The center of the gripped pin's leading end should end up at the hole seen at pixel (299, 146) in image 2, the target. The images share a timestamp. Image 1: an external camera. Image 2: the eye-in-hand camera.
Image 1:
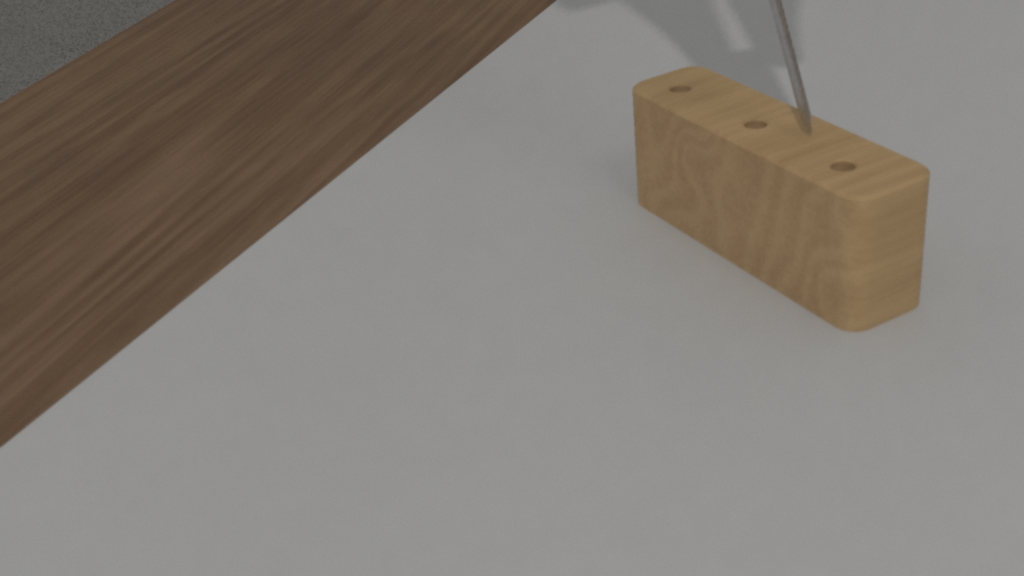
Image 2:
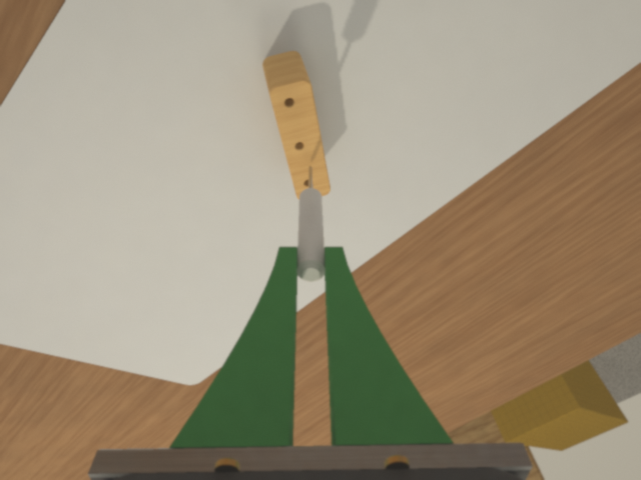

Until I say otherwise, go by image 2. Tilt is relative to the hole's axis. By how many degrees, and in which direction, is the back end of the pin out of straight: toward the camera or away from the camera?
14°, toward the camera
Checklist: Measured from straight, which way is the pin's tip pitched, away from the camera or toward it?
The tip is pitched 14° away from the camera.
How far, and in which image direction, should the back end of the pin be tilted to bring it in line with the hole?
7° to the right
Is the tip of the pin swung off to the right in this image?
Yes.
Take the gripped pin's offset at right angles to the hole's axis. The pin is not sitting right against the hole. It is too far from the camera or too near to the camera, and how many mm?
Too far from the camera, by 12 mm.
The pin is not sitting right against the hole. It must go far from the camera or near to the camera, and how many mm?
Near to the camera, by 12 mm.
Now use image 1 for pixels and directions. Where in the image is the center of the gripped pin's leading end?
[809, 132]
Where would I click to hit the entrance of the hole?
[755, 123]
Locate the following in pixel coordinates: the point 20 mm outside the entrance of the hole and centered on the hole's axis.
[755, 23]
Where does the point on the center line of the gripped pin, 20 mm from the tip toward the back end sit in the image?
[782, 30]
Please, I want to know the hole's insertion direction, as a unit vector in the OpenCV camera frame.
[0.10, 0.85, 0.51]
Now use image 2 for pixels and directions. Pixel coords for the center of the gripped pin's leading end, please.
[310, 165]
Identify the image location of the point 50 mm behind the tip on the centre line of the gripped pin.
[310, 219]
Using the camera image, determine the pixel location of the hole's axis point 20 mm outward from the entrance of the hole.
[307, 172]
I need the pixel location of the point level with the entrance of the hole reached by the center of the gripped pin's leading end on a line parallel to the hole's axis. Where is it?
[309, 163]
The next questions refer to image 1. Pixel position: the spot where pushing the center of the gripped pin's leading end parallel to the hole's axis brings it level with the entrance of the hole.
[809, 138]
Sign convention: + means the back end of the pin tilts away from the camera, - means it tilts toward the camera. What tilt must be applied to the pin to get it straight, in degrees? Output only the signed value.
-6
